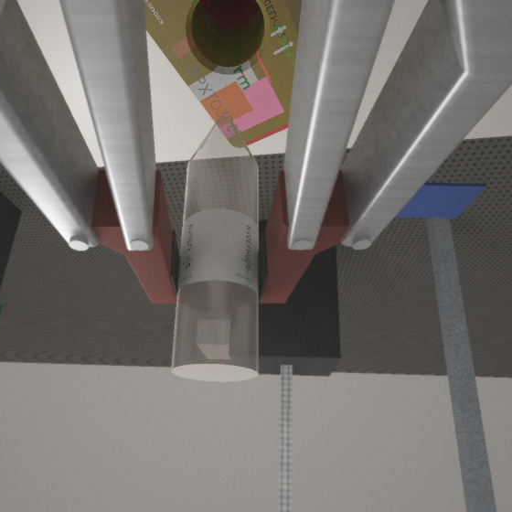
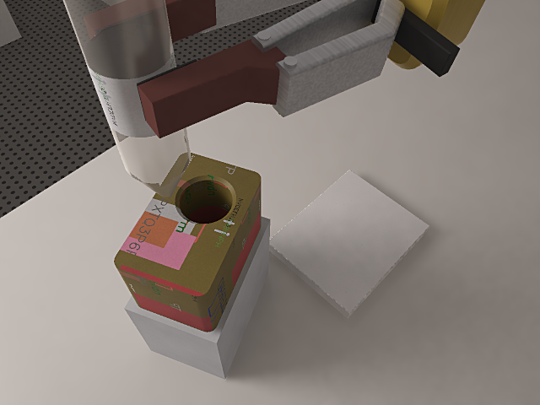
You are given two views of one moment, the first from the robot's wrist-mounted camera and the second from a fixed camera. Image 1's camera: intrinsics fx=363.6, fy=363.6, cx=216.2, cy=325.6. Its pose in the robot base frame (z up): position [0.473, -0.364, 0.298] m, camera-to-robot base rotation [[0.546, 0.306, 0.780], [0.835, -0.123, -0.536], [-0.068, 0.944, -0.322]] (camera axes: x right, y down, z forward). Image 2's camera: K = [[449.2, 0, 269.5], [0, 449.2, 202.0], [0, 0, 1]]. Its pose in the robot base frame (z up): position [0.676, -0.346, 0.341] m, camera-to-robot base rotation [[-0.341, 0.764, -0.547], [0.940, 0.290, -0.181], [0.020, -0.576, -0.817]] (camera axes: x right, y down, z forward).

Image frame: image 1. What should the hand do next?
Move the held sample tube 1.9 mm left and 20.1 mm to the near side. Then slide it straight in.
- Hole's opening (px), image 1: [227, 33]
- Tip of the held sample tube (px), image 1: [224, 123]
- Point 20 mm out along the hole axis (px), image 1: [224, 69]
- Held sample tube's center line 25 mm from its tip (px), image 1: [222, 170]
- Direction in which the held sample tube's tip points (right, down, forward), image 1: [0.04, -0.95, 0.32]
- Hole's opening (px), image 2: [205, 199]
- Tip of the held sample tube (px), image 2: [166, 191]
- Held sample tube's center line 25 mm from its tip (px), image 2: [157, 158]
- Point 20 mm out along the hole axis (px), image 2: [201, 176]
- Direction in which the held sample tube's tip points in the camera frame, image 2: [-0.04, 0.56, 0.83]
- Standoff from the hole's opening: 24.1 mm
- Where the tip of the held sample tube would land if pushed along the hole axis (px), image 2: [174, 218]
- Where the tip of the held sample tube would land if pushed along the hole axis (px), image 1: [227, 82]
